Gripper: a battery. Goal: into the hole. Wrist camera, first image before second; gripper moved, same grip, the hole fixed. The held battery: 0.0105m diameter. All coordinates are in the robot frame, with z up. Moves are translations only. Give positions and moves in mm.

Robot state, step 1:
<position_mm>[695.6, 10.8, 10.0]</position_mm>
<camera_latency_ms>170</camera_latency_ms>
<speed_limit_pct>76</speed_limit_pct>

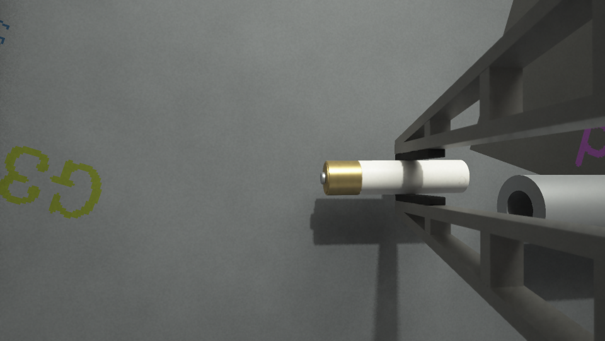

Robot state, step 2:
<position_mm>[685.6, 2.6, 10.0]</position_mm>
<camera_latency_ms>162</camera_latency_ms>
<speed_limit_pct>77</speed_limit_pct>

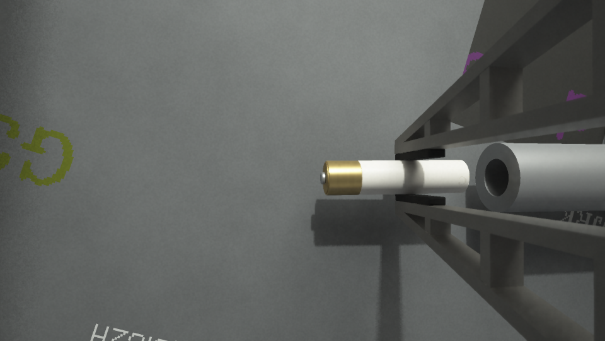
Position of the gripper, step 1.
[695.6, 10.8, 10.0]
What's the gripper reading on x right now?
685.6 mm
